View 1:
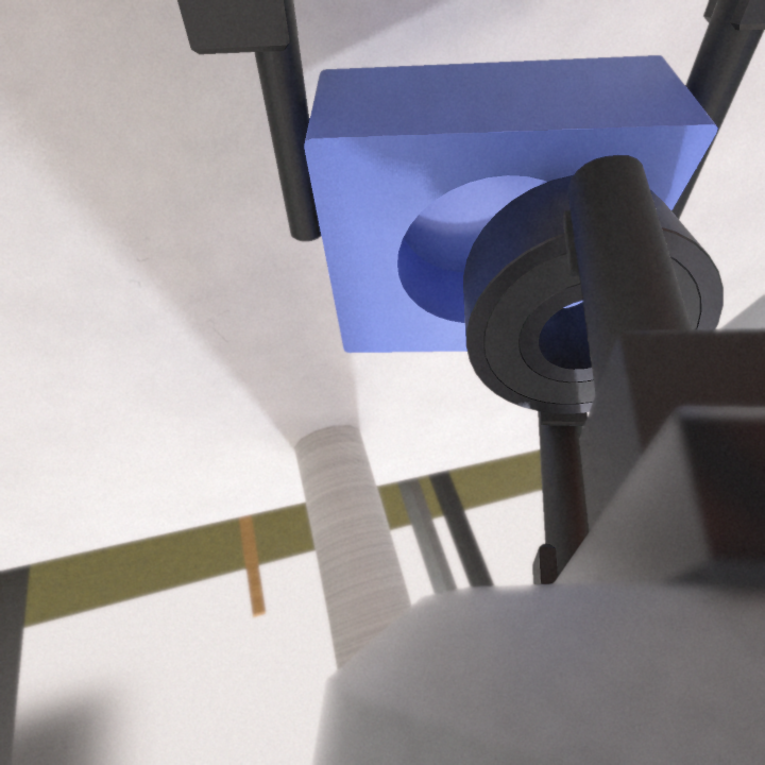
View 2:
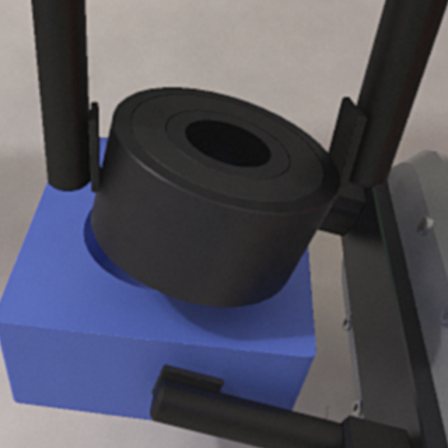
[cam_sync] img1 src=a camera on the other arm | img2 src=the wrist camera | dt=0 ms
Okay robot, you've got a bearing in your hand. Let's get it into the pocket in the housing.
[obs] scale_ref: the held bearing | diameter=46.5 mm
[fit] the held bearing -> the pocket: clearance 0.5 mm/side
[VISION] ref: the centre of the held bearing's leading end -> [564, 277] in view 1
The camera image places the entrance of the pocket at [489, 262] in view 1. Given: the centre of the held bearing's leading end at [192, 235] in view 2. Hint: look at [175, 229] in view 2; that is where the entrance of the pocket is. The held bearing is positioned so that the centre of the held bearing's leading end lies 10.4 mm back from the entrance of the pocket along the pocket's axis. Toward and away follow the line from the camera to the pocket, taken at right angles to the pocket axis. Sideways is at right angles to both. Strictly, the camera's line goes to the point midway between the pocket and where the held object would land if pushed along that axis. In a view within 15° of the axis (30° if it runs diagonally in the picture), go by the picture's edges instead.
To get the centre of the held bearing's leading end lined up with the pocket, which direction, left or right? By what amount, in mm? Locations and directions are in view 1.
15.8 mm left
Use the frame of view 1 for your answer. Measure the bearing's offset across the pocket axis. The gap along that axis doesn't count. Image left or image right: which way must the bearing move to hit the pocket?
Image left
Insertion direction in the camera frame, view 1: [0.02, -0.84, 0.55]
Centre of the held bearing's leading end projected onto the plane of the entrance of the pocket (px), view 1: [555, 247]
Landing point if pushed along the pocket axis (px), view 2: [188, 270]
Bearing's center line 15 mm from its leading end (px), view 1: [577, 315]
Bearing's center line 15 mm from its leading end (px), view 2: [215, 175]
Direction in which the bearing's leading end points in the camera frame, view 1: [0.10, -0.70, 0.71]
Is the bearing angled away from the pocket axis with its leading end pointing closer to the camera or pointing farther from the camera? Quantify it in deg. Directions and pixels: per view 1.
13.0° farther
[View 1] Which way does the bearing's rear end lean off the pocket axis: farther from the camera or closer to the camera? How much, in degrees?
13.0° closer
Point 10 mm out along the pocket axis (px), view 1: [494, 290]
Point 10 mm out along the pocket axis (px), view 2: [179, 195]
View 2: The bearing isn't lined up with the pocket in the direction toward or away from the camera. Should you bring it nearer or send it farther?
Farther
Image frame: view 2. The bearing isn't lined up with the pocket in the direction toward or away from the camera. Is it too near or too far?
Too near
